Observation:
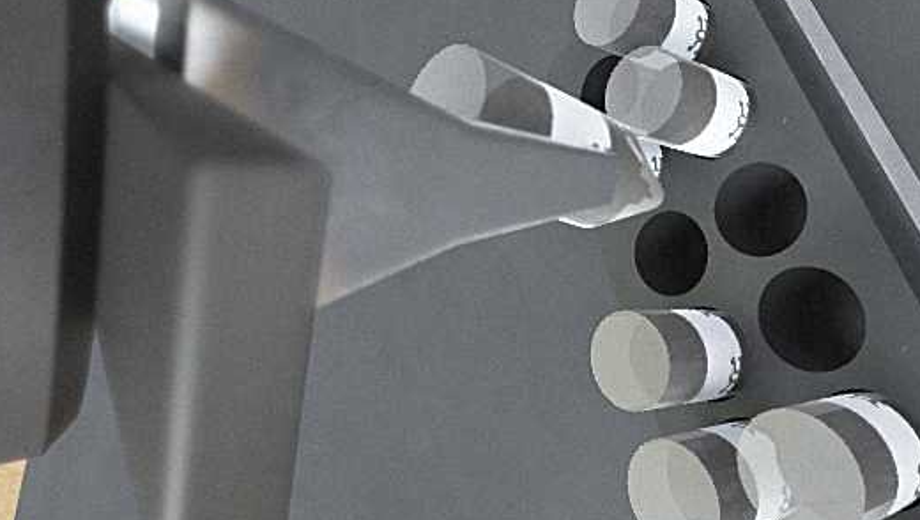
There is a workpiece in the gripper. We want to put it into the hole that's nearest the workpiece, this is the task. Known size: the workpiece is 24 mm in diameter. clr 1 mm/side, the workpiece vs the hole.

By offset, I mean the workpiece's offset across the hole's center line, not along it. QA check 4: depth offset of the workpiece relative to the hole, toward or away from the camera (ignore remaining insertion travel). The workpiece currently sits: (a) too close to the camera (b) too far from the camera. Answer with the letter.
b
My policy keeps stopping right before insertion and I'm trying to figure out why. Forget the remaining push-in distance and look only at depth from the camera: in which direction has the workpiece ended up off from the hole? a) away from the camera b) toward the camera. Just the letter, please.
a
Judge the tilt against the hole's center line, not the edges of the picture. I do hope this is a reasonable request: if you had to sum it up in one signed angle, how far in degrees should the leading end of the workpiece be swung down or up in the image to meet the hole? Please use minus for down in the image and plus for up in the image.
+8°
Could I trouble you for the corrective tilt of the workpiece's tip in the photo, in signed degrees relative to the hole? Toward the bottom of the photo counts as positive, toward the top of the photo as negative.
-8°
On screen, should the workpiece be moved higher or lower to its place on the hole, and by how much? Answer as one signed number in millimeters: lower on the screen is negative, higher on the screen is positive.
+1.5 mm
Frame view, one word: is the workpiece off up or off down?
down
